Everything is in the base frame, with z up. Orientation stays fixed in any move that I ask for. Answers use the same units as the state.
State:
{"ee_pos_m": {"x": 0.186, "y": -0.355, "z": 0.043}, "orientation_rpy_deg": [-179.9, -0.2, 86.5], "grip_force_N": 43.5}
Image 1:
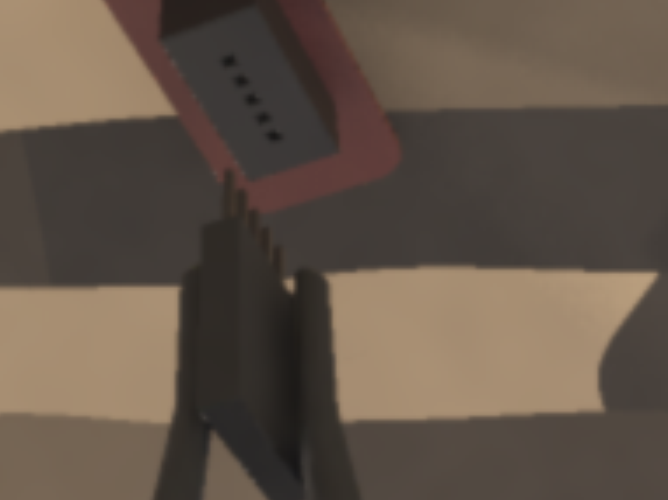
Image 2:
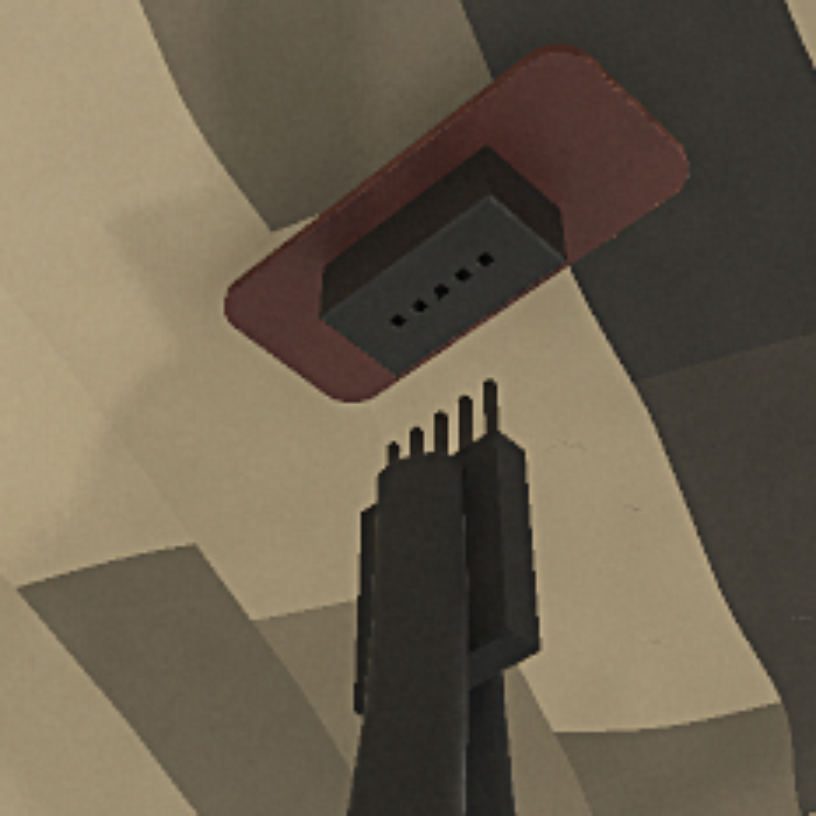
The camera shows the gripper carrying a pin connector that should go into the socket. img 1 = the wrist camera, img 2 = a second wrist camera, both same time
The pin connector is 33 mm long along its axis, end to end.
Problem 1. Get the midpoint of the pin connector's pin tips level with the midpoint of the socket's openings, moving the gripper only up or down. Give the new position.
{"x": 0.186, "y": -0.355, "z": 0.023}
